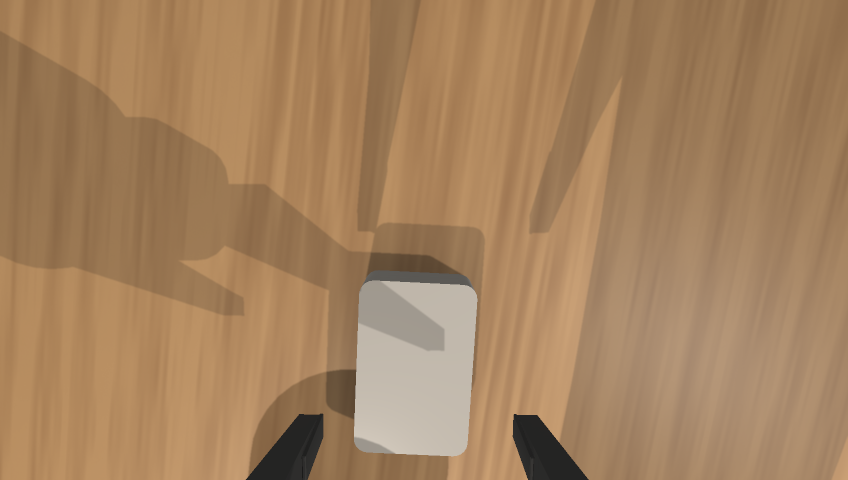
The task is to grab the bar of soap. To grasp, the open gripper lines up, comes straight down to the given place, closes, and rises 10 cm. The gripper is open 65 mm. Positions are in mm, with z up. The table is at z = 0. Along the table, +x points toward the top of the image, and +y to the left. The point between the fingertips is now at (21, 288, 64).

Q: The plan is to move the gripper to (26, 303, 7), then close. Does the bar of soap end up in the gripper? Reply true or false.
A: false

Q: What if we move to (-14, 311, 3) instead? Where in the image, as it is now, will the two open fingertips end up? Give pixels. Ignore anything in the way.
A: (301, 429) and (438, 430)

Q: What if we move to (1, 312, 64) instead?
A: (254, 478) and (441, 478)

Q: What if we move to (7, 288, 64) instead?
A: (324, 460) and (512, 461)
